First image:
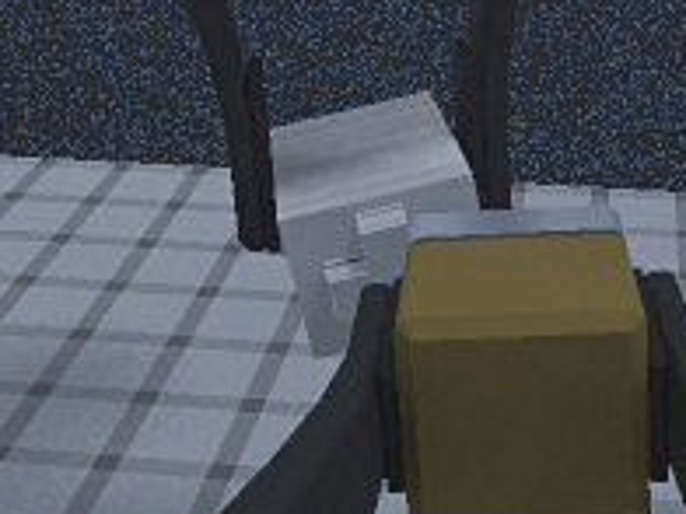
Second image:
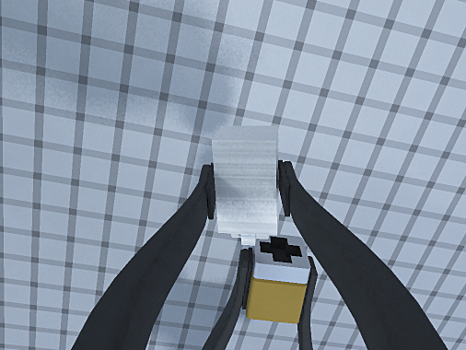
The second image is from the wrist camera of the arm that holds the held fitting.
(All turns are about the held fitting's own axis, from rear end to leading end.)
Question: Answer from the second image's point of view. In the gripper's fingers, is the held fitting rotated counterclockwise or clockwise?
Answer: Clockwise

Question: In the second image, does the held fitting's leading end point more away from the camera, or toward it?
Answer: Away
